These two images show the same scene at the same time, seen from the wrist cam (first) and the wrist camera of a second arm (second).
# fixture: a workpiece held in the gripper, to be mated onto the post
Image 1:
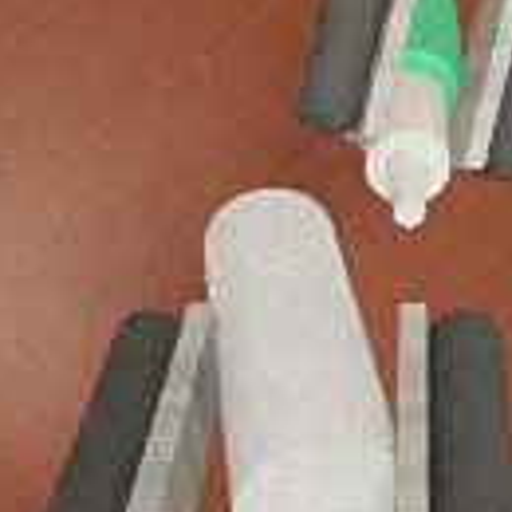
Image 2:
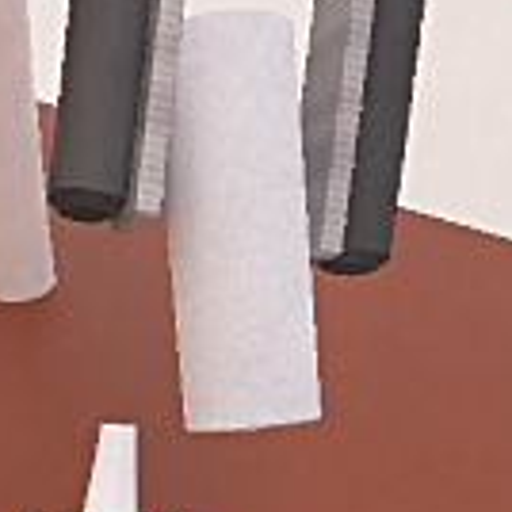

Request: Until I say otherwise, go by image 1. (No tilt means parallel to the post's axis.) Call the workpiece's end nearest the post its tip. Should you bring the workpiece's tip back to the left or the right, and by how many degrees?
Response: The right, 12°

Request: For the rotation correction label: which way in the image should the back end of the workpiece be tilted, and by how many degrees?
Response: Left, 12°

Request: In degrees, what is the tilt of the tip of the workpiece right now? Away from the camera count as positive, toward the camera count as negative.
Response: +2°

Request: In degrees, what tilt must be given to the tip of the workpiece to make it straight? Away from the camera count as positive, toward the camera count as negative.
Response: -2°

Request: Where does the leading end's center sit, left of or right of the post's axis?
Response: left

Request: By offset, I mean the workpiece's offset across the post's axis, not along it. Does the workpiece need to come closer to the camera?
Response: Yes.

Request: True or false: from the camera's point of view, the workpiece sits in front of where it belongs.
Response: False
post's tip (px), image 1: (409, 213)
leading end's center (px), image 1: (269, 243)
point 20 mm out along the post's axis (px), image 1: (413, 326)
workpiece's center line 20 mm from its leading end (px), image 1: (292, 357)
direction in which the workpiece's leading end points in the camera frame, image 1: [-0.20, -0.57, 0.80]
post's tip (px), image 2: (118, 425)
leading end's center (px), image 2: (252, 424)
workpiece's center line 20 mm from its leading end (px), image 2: (237, 231)
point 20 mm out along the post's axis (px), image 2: (138, 218)
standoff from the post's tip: 1.5 mm
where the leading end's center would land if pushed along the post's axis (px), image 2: (251, 439)
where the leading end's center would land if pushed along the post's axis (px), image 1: (270, 236)

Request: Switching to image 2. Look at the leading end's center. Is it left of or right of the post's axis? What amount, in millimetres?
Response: 13.6 mm right

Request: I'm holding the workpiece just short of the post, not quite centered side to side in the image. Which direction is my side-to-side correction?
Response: Leftward.
